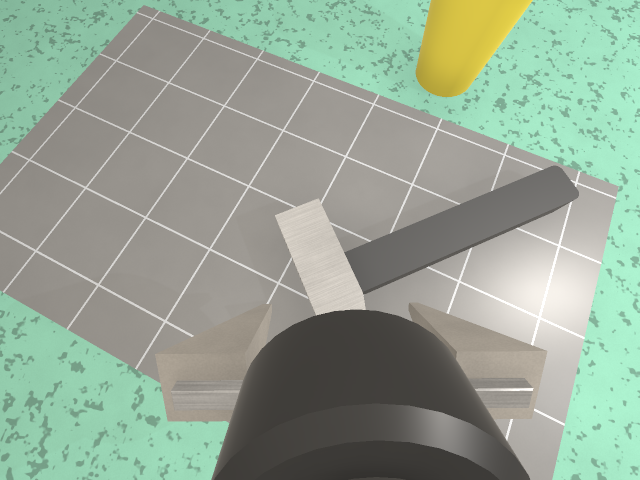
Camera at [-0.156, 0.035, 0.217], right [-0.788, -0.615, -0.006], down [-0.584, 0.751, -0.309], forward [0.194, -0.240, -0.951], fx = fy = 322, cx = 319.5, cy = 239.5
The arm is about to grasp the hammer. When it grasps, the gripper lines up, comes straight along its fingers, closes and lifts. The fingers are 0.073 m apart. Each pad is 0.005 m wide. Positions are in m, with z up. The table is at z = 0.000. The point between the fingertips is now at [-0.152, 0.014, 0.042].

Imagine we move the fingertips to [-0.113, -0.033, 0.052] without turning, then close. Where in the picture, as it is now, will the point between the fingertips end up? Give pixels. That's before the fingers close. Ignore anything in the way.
[335, 195]

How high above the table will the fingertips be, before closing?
0.052 m

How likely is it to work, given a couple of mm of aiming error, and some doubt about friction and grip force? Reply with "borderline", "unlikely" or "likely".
unlikely

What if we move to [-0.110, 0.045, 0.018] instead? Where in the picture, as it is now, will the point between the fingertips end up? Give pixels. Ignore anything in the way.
[252, 308]

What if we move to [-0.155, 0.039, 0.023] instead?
[316, 349]
